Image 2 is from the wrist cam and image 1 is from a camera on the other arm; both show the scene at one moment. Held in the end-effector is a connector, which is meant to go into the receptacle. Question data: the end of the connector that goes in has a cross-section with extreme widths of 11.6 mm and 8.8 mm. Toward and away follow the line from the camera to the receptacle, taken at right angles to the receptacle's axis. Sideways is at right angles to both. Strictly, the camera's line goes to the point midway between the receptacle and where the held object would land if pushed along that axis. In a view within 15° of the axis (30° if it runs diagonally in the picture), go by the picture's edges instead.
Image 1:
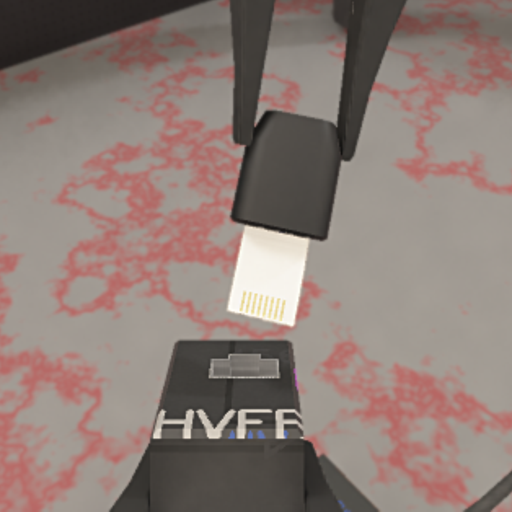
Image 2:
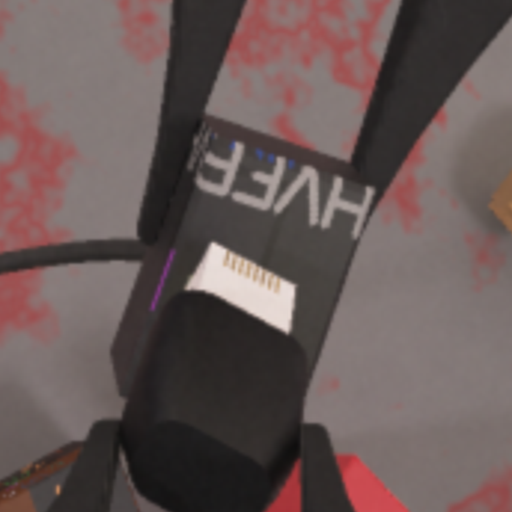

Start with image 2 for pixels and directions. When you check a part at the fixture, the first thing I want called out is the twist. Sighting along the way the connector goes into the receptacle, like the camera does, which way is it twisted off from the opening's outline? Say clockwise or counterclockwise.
clockwise
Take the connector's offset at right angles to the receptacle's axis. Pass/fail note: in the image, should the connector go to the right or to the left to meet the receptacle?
To the left
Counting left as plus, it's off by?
-3.8 mm
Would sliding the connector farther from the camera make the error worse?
No
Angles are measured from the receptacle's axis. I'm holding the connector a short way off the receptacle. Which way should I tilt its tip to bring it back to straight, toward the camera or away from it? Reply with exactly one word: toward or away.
away
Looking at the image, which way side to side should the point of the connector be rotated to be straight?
Left
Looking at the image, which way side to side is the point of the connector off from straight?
Right
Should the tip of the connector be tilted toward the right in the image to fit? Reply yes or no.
no
